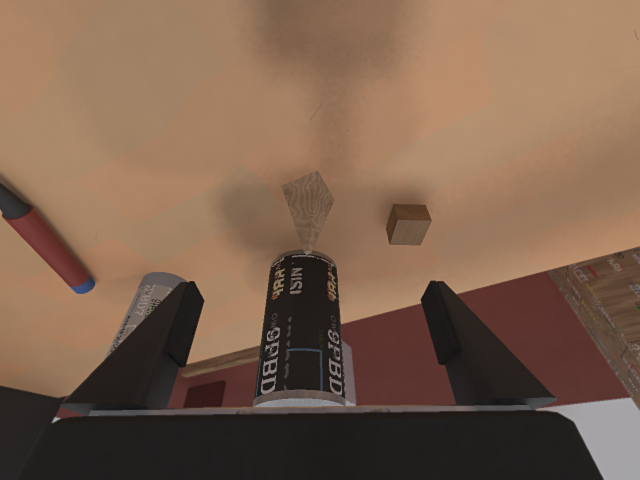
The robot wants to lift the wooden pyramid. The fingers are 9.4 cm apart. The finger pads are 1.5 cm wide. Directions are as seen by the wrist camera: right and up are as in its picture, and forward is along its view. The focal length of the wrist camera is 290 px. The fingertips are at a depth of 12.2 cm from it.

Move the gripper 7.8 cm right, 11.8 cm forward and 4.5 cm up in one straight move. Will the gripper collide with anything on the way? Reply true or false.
true

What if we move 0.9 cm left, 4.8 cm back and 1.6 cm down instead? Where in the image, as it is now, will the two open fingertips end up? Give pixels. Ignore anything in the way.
(85, 389) and (457, 384)

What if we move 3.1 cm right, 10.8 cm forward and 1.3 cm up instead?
(295, 250) and (414, 249)
